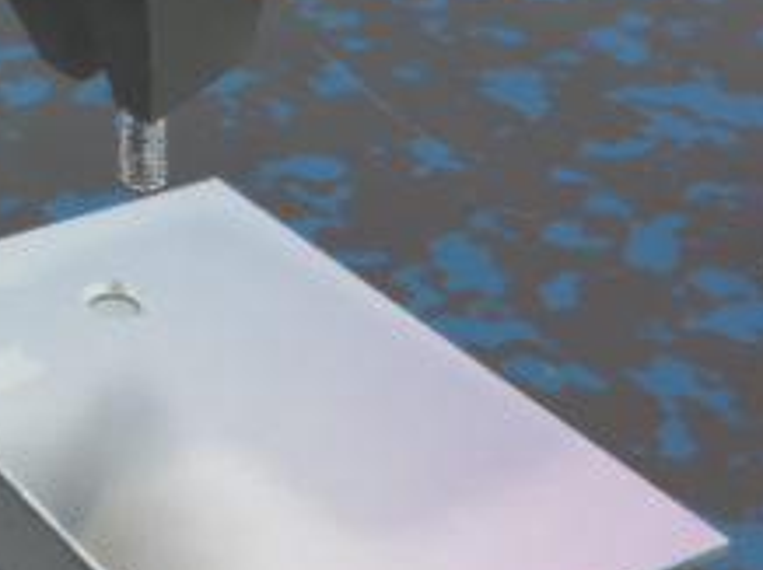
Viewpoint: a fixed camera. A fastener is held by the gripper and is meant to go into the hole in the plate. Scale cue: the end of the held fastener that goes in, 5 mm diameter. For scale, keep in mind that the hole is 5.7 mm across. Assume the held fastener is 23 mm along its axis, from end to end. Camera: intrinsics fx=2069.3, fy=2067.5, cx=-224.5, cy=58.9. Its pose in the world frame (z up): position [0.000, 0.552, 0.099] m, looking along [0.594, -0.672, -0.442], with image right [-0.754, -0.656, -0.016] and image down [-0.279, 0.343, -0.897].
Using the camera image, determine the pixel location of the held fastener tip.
x=143, y=178
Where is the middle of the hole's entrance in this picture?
x=115, y=299
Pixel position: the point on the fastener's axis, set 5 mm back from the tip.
x=143, y=140
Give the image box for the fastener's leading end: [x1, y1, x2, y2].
[121, 167, 165, 190]
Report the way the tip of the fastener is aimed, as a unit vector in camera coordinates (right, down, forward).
[0.08, 0.88, 0.48]
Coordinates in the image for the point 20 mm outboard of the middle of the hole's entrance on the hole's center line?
x=125, y=146
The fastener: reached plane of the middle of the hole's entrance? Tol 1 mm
no
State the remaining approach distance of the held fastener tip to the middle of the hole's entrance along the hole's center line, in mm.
15.0 mm
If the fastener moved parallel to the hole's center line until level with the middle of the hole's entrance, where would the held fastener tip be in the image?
x=135, y=292
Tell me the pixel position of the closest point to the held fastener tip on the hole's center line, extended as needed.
x=122, y=185
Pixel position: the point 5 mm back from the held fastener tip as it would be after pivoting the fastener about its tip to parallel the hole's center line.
x=146, y=139
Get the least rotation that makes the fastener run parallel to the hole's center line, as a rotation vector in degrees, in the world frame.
[4, -1, 0]
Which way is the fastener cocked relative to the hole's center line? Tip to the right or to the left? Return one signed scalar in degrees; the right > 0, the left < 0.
3
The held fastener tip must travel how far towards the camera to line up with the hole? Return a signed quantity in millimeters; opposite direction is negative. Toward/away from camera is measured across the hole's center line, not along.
1.9
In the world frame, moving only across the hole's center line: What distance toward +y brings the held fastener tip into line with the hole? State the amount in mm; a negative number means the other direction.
2.8
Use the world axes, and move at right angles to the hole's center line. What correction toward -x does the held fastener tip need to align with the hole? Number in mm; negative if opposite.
-0.9
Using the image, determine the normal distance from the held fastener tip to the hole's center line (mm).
2.9 mm
